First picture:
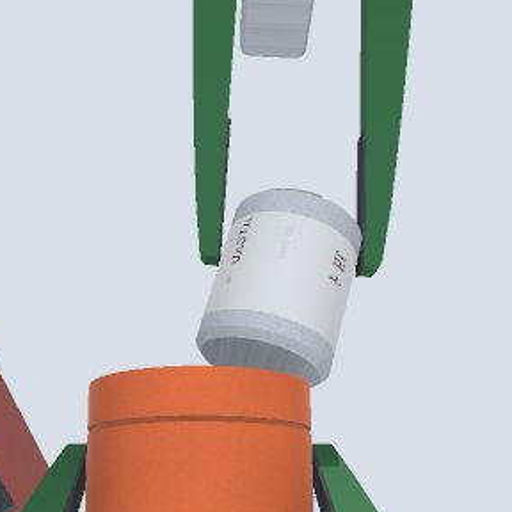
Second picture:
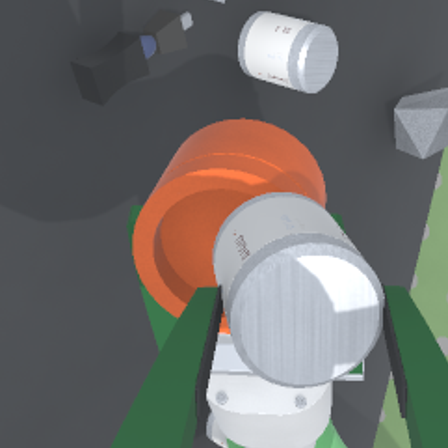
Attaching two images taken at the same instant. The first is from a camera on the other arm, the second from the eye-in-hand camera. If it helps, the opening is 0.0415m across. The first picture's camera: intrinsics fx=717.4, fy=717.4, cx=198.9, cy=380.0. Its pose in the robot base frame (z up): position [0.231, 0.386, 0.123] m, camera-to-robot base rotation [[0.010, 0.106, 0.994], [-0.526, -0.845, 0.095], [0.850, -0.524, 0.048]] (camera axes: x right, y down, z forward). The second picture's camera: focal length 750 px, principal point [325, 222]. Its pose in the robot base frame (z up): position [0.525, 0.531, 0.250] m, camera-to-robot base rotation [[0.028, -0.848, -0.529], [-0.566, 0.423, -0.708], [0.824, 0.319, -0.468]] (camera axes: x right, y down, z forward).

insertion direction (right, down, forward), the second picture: [0.05, -0.45, 0.89]

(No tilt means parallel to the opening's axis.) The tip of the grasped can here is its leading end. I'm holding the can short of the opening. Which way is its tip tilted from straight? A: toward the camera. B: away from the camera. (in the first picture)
A
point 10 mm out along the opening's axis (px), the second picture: [219, 274]

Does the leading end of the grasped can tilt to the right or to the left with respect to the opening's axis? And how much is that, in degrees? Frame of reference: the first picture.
left, 15.6°

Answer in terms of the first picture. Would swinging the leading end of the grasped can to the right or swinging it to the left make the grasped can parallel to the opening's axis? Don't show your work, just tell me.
right
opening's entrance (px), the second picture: [225, 256]
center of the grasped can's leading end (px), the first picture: [259, 365]

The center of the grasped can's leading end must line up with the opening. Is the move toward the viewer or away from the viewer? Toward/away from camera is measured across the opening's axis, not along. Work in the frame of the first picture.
toward

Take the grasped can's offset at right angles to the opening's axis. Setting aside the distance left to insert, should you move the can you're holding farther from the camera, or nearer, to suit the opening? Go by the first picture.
Nearer
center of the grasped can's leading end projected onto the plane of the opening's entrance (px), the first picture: [260, 393]
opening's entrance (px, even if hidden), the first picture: [199, 389]
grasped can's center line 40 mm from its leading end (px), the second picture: [308, 316]
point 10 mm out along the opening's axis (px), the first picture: [199, 348]
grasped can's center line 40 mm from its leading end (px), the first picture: [296, 232]
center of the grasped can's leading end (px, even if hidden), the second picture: [277, 252]
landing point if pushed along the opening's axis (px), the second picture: [279, 239]
